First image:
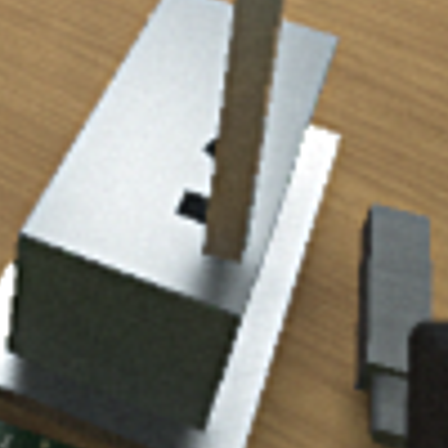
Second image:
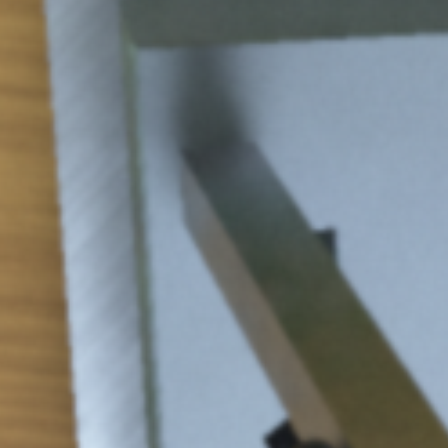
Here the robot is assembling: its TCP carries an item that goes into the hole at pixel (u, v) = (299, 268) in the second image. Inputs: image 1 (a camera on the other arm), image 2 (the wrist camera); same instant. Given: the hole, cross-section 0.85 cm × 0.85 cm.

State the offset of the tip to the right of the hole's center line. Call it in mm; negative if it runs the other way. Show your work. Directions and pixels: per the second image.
Tip at (218, 181), hole at (299, 268)
Gap along the axis ≈ 1.7 mm
Pushed straight in, it lands at (217, 178)
Its miss has a component of 79.6 px left
Scale that way ≈ 9.25 px/mm
Offset = 79.6 / 9.25 = 8.6 mm
=> -8.6
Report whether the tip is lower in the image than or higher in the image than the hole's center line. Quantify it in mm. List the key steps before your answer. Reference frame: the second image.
Tip at (218, 181), hole at (299, 268)
Gap along the axis ≈ 1.7 mm
Pushed straight in, it lands at (217, 178)
Its miss has a component of 93.7 px toward the top of the picture
Scale that way ≈ 9.09 px/mm
Offset = 93.7 / 9.09 = 10.3 mm
=> 10.3 mm higher
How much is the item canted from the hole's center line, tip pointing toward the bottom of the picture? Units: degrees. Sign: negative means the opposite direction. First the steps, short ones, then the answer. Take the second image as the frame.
Tip at (218, 181)
50 mm back along its center line: (354, 406)
If it were straight, that would be at (270, 307)
The difference has a component of 108.9 px toward the bottom of the picture
At about 11.46 px/mm, that's 108.9 / 11.46 = 9.5 mm
Its tail end leans asin(9.5 / 50) = 11° that way, so its tip points toward the top of the picture
=> -11
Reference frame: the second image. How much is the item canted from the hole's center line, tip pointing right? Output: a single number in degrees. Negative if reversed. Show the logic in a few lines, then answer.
Tip at (218, 181)
50 mm back along its center line: (354, 406)
If it were straight, that would be at (270, 307)
The difference has a component of 84.0 px right
At about 11.82 px/mm, that's 84.0 / 11.82 = 7.1 mm
Its tail end leans asin(7.1 / 50) = 8° that way, so its tip points left
=> -8
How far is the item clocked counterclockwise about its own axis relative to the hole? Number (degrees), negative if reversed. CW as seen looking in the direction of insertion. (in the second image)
1
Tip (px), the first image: (225, 248)
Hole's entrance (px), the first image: (199, 208)
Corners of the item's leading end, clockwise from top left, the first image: (210, 233), (248, 242), (241, 263), (201, 254)
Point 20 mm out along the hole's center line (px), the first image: (217, 139)
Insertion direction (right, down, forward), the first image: [-0.10, 0.77, 0.63]
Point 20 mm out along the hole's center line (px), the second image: (323, 318)
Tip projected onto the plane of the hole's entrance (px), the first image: (223, 253)
